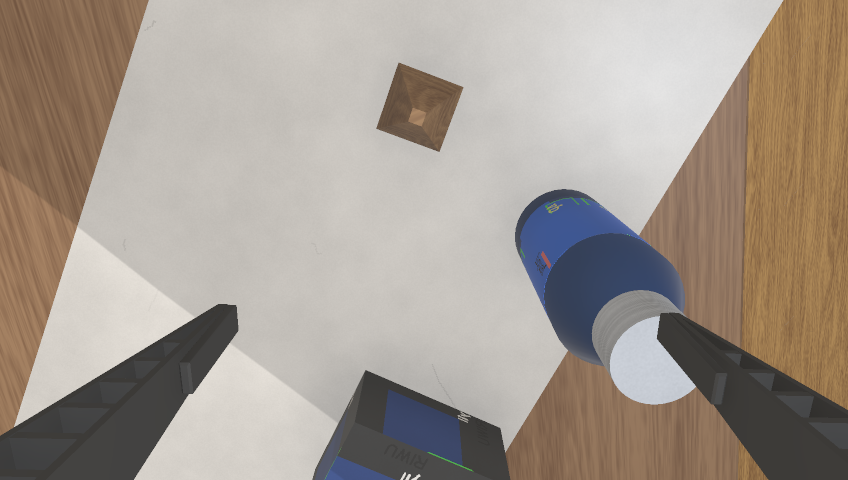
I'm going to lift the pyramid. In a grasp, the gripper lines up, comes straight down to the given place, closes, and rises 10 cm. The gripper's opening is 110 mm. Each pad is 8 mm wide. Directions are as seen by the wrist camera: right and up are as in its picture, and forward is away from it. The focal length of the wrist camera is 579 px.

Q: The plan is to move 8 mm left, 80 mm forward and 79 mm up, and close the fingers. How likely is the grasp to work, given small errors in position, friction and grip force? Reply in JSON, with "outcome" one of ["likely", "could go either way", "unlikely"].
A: {"outcome": "could go either way"}

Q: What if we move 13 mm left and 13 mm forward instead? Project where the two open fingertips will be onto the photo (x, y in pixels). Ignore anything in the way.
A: (206, 311) and (592, 318)

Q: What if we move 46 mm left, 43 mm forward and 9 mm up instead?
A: (142, 274) and (468, 280)

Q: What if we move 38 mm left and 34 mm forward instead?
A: (153, 303) and (495, 309)

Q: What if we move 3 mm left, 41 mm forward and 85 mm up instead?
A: (267, 45) and (599, 51)
